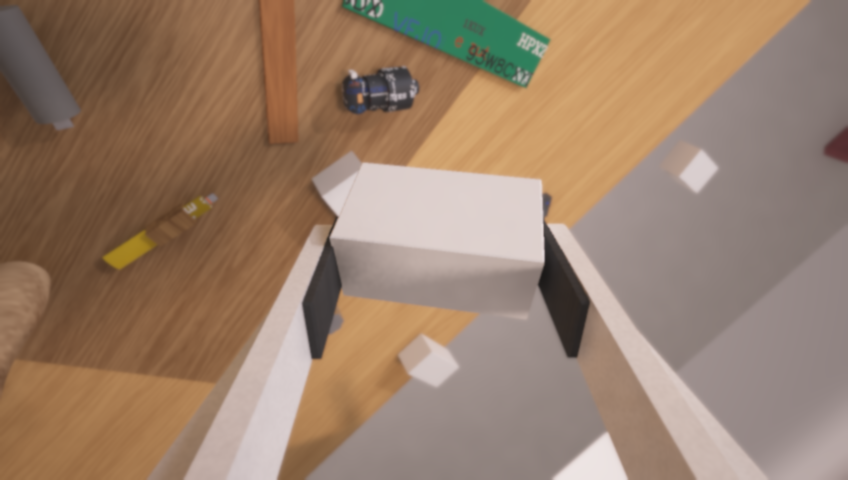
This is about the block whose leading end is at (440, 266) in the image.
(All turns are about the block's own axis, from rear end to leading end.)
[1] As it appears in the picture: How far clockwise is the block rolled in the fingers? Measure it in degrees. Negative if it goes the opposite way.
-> +10

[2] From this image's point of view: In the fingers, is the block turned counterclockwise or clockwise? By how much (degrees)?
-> 10° clockwise

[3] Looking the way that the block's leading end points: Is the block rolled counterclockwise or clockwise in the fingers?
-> clockwise

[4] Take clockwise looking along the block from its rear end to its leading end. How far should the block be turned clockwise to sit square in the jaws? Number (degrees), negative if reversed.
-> -10

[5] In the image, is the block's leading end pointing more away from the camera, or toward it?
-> away
